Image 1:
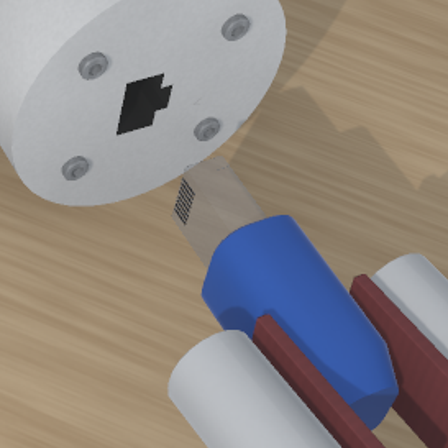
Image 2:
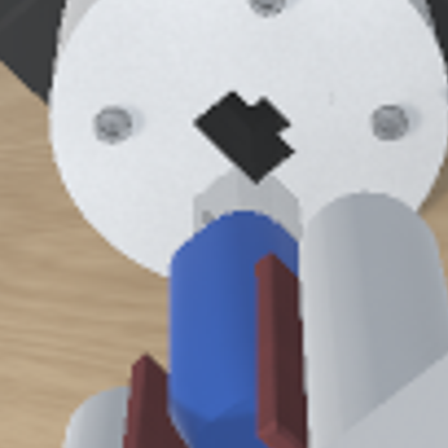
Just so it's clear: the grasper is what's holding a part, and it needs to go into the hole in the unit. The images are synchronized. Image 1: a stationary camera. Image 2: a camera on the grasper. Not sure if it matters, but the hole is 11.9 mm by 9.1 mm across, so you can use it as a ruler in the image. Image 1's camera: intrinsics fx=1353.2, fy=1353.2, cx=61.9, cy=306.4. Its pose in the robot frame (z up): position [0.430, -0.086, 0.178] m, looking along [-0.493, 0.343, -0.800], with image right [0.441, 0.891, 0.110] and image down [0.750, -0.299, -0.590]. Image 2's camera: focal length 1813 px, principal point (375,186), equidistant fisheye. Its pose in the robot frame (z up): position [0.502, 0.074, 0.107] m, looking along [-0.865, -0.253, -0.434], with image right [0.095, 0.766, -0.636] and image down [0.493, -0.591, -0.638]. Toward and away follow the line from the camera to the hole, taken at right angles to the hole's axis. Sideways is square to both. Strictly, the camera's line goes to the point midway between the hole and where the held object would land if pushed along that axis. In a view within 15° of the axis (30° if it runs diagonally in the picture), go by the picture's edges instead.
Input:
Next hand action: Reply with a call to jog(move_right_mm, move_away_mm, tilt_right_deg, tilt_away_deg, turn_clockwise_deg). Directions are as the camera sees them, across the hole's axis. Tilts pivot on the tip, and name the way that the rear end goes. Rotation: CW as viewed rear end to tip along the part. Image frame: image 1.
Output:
jog(0.0, 0.1, 0, 0, 0)
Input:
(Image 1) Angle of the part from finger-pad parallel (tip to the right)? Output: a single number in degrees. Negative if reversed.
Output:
2.6
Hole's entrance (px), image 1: (139,104)
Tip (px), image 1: (195,185)
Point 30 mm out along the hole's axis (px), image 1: (233,240)
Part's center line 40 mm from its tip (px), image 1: (337,387)
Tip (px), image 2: (248,212)
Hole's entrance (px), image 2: (244,137)
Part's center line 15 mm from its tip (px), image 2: (253,282)
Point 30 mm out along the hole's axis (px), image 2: (252,266)
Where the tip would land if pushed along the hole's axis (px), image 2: (243,137)
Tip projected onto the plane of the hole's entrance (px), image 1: (139,104)
